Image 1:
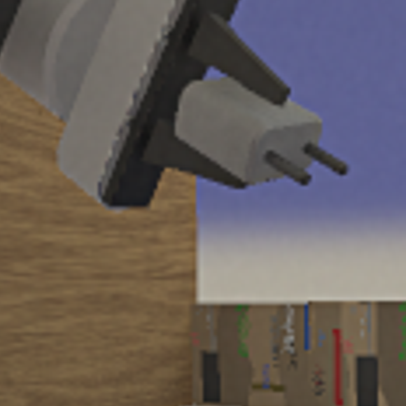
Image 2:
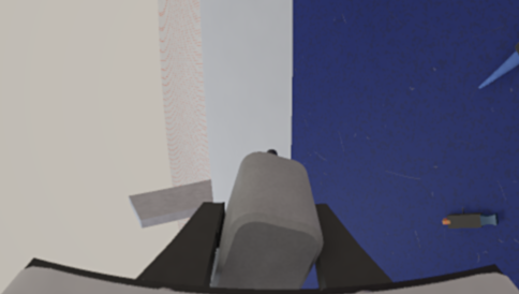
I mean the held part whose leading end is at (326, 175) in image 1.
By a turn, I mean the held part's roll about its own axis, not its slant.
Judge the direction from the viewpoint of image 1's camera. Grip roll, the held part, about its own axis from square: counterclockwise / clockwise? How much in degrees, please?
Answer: 16° counterclockwise
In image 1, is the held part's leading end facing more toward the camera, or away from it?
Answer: Toward
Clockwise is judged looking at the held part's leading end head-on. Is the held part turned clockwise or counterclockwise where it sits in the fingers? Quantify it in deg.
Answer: 16° counterclockwise
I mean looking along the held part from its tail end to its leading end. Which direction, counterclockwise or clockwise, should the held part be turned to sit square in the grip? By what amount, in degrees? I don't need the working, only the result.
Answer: 16° counterclockwise
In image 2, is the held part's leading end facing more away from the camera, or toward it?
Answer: Away
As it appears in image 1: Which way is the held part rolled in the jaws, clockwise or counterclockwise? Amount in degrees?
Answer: 16° counterclockwise
